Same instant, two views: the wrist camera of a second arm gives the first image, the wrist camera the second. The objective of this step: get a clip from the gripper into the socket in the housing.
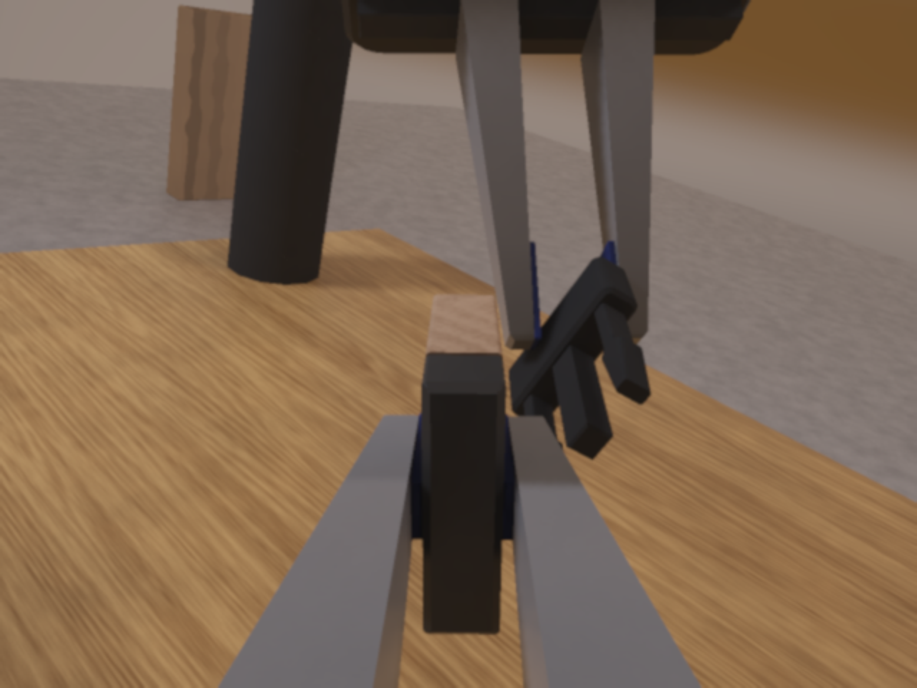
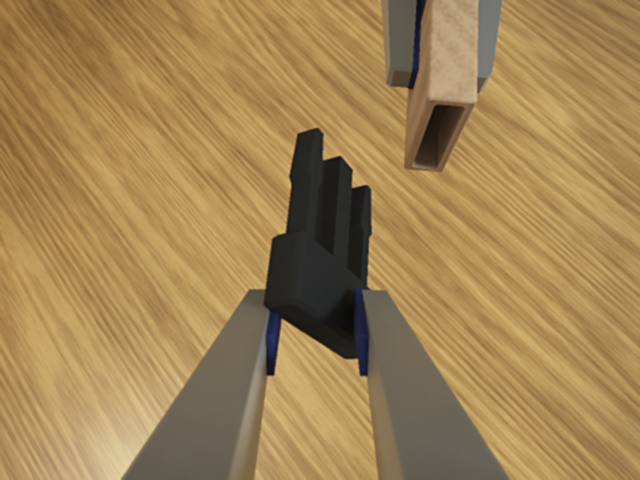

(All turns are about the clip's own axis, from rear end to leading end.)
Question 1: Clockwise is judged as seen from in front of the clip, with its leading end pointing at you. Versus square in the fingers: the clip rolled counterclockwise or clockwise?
Clockwise
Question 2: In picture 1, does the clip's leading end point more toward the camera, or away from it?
Toward
